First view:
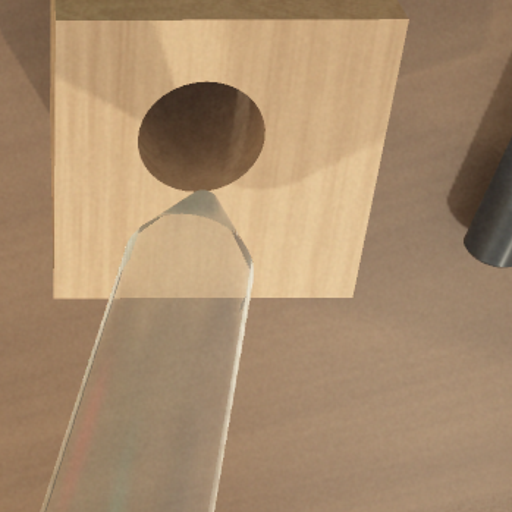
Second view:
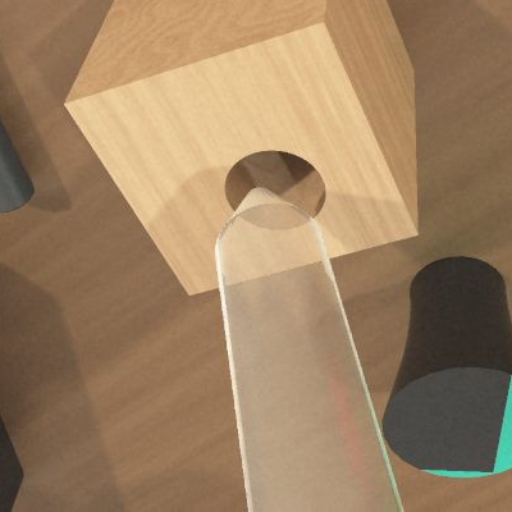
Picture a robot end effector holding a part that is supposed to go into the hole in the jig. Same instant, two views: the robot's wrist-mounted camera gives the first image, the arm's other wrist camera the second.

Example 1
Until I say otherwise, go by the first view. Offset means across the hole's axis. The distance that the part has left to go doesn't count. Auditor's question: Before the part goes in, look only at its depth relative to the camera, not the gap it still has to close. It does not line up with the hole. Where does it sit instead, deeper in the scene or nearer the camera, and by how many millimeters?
Deeper in the scene, 4 mm

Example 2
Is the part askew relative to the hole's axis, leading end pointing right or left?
Right

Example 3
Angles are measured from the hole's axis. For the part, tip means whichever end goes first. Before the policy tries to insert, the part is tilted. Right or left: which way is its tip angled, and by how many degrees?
Right, 14 degrees
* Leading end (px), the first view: (203, 202)
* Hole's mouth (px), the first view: (201, 138)
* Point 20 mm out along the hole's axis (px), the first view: (223, 236)
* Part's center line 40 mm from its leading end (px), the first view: (142, 453)
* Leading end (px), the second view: (259, 197)
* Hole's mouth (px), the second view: (275, 191)
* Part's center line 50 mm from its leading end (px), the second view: (315, 465)
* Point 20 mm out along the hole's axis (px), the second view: (260, 285)
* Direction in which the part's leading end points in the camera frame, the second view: [-0.23, -0.50, 0.84]
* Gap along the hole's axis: 7 mm
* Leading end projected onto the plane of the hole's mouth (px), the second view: (264, 168)
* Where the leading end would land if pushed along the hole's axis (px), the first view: (196, 170)

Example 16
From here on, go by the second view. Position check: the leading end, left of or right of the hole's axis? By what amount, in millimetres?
Left, 2 mm

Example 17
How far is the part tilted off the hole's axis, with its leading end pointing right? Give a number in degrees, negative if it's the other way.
-12

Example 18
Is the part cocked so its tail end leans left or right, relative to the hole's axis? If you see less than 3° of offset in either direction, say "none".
Right
